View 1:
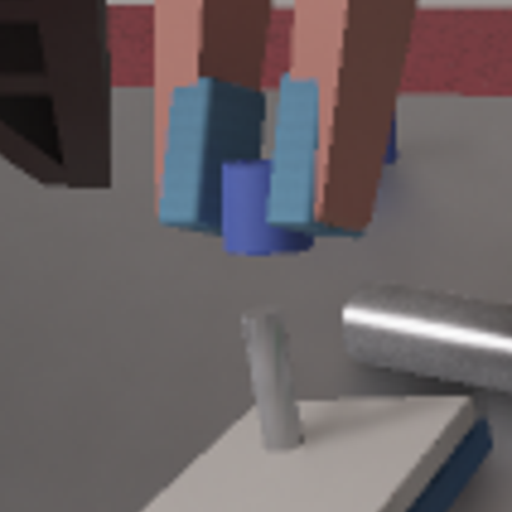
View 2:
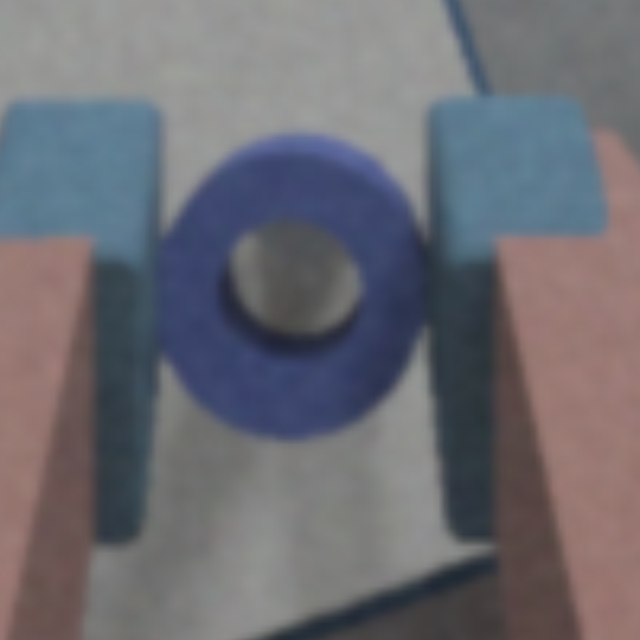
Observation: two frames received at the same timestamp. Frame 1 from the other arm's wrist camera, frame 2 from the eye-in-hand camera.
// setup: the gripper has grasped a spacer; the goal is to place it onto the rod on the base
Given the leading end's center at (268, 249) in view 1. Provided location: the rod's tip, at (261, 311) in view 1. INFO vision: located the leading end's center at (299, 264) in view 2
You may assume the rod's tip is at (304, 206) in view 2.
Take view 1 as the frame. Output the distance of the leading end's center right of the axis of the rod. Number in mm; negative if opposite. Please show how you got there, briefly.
Leading end at (268, 249), rod at (261, 311)
Gap along the axis ≈ 8.3 mm
Pushed straight on, it lands at (277, 304)
Its miss has a component of 17.2 px right
Scale that way ≈ 6.9 px/mm
Offset = 17.2 / 6.9 = 2.5 mm
=> 2.5
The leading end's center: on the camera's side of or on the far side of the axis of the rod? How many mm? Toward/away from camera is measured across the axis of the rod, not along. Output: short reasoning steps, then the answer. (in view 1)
Leading end at (268, 249), rod at (261, 311)
Gap along the axis ≈ 8.3 mm
Pushed straight on, it lands at (277, 304)
Its miss has a component of 4.3 px away from the camera
Scale that way ≈ 1.76 px/mm
Offset = 4.3 / 1.76 = 2.4 mm
=> 2.4 mm to the far side
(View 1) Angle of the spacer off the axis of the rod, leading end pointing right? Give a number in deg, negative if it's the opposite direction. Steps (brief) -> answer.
Leading end at (268, 249)
10 mm back along its center line: (266, 179)
If it were straight, that would be at (257, 181)
The difference has a component of 9.7 px right
At about 7.02 px/mm, that's 9.7 / 7.02 = 1.4 mm
Its rear end leans asin(1.4 / 10) = 8° that way, so its leading end points left
=> -8
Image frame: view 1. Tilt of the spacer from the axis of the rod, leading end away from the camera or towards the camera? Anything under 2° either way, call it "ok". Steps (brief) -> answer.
If it were straight, the spacer would be seen about 77° from end-on
It's seen about 83° from end-on
Its rear end leans 83 - 77 = 6° away from the camera, so its leading end points towards the camera
=> Towards
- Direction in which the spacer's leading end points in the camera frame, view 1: [0.04, 0.97, 0.23]
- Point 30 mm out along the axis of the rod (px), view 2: (300, 151)
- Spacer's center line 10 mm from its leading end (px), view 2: (291, 288)
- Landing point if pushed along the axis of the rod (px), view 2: (300, 274)
